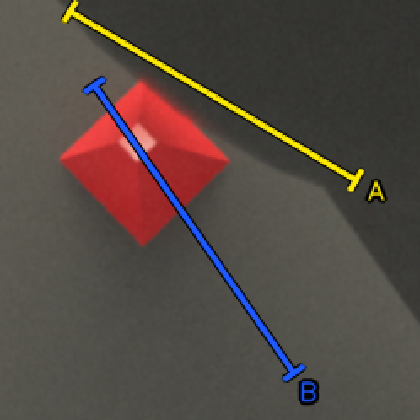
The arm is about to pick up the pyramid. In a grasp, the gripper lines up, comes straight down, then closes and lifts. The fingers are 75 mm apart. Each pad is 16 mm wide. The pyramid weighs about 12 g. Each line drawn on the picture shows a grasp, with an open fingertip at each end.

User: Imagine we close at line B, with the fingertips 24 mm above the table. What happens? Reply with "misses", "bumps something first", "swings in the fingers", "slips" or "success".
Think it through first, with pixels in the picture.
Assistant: Open fingertips: (94, 85) and (293, 373)
Way in: clear.
The fingers overlap it by 14 mm from their tips.
Width at the pads: 13 mm
Once gripped, the pads press on it about 20° from head-on.
Weight: about 12 g
Center of mass: (142, 155), 0 mm horizontally from the middle of where it's gripped
The pads can hold that.
Answer: success
